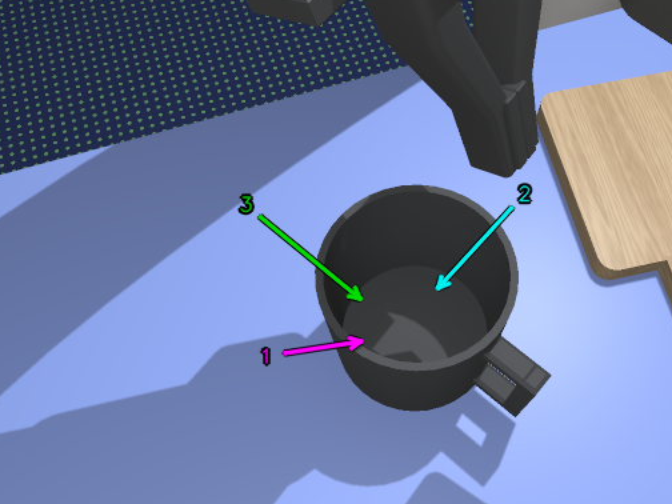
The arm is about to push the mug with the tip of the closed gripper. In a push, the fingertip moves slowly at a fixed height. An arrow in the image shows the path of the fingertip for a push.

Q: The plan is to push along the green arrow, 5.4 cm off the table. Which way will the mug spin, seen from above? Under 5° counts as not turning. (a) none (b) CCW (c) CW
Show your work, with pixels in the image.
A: The push goes from [260, 217] to [360, 298].
In the image, it goes mostly right.
The center of mass is at [424, 319]. Projected to the push's height, it's at [425, 304].
The push's line passes below the center of mass.
Pushing right, below the center of mass, turns it counterclockwise.
Answer: b
